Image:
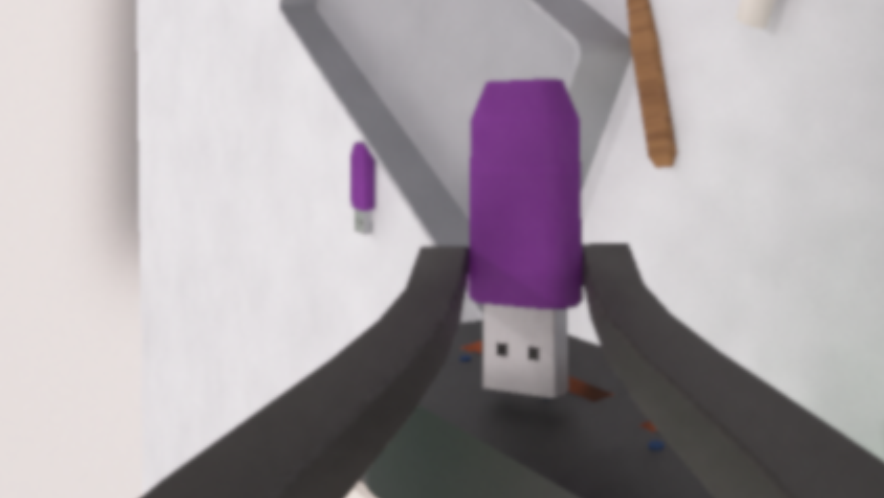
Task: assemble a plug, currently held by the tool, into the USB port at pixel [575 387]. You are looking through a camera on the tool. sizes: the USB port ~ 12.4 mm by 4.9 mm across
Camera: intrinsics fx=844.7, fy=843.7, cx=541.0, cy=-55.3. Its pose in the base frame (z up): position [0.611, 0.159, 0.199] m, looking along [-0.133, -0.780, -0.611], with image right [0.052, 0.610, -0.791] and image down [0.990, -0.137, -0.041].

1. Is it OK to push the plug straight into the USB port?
No. Swing the plug's tail end 2.5° left and 5.2° to the near side, pivoting on its tip. Twist it 24.6° clockwise, as seen from its tail end. Move the plug 7.4 mm right and 4.4 mm to the far side. Then slide it straight in.
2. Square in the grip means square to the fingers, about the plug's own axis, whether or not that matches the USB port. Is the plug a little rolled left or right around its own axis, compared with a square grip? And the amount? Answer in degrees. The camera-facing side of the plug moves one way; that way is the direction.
Left, 29.0°
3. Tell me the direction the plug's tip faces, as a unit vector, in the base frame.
[1.00, 0.05, 0.09]
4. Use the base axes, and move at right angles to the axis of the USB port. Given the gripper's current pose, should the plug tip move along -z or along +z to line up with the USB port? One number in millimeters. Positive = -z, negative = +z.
+8.5
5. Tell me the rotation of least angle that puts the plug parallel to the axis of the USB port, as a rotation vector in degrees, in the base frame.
[0, 5, -3]
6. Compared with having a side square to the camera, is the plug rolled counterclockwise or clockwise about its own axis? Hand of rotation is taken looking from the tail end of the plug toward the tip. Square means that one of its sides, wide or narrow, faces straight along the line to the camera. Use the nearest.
Clockwise
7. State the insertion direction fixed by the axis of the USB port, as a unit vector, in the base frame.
[1.00, 0.00, 0.00]
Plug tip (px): (525, 390)
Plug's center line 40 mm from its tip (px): (524, 110)
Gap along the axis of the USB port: 1.6 mm
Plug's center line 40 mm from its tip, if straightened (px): (512, 111)
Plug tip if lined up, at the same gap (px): (574, 376)
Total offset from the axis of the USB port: 8.6 mm
